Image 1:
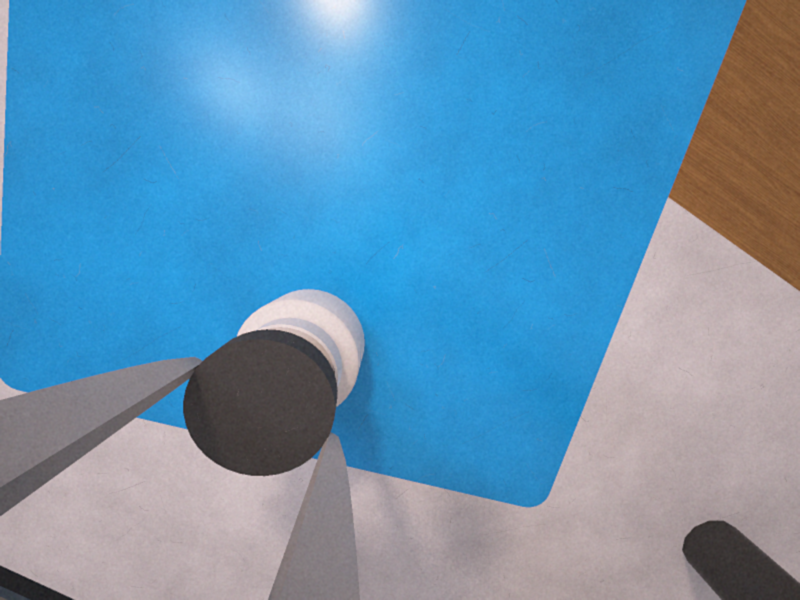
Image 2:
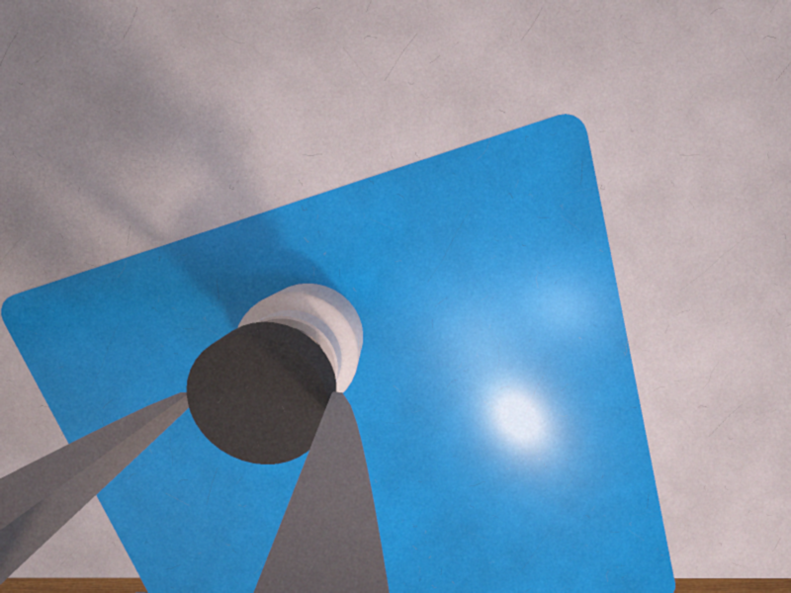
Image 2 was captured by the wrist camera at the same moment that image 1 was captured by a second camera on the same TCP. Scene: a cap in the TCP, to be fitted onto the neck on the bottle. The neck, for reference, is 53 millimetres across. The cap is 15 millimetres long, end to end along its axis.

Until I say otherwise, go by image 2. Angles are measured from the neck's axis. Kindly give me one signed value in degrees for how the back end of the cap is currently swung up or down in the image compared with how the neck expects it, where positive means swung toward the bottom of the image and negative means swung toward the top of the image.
+4°

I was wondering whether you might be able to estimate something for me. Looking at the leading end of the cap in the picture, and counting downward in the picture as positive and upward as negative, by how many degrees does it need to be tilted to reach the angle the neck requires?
+4°

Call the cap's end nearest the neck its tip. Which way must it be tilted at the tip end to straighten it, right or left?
left

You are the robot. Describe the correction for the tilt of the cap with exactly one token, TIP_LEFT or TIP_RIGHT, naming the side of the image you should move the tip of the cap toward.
TIP_LEFT

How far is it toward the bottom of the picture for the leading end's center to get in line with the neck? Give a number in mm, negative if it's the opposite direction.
0

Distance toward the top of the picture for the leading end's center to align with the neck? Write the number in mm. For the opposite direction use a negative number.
0

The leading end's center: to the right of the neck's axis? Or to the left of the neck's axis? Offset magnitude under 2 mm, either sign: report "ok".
ok

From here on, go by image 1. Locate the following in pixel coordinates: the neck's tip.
[283, 377]

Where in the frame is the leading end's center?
[271, 393]

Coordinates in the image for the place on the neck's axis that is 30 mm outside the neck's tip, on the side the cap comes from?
[259, 408]

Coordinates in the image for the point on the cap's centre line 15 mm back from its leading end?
[260, 409]

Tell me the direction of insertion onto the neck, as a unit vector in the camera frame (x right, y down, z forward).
[0.00, -0.19, 0.98]

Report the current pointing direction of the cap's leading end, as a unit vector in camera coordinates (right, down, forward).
[-0.09, -0.17, 0.98]

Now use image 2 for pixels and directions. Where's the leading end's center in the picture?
[272, 383]

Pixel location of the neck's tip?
[284, 368]

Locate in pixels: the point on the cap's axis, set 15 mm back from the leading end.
[257, 402]

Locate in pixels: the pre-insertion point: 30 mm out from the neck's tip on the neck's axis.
[261, 397]

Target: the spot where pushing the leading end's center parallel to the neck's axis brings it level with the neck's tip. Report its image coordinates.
[284, 368]

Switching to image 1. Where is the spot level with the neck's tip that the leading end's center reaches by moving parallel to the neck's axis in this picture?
[283, 376]

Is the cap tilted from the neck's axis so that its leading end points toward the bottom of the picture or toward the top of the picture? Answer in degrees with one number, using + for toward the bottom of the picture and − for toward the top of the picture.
1

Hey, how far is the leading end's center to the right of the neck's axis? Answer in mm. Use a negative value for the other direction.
0
